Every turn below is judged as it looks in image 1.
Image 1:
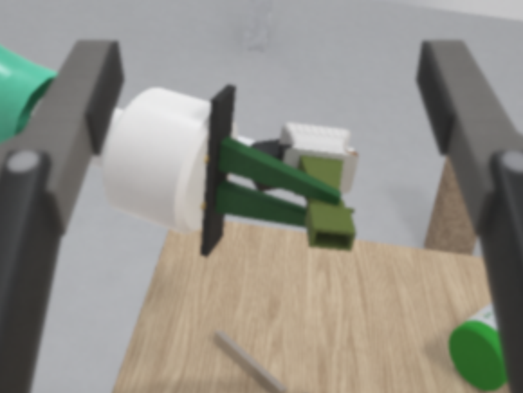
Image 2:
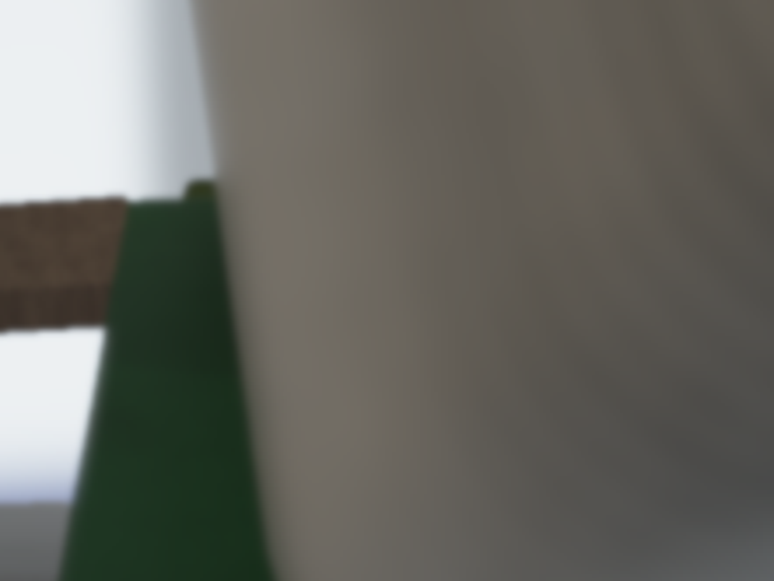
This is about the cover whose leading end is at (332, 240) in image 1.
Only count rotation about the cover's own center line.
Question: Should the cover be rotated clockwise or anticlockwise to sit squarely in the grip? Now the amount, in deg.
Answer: anticlockwise, 4°

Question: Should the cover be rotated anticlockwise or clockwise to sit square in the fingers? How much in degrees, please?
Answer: anticlockwise, 4°
